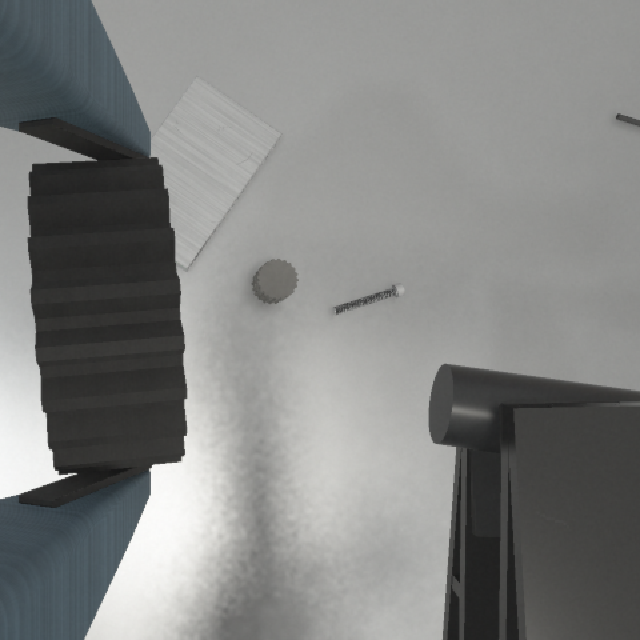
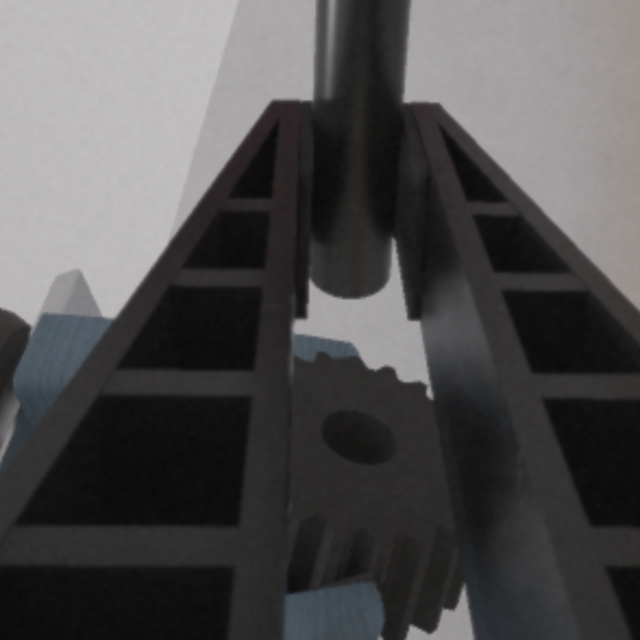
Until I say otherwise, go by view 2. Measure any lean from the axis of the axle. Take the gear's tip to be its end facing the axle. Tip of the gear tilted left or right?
Right
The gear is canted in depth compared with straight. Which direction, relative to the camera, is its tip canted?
Away from the camera
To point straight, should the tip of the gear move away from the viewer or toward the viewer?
toward
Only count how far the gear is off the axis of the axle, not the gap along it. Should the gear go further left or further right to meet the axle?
left
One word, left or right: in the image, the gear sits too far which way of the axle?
right
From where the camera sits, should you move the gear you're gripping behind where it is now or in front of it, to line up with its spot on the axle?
In front
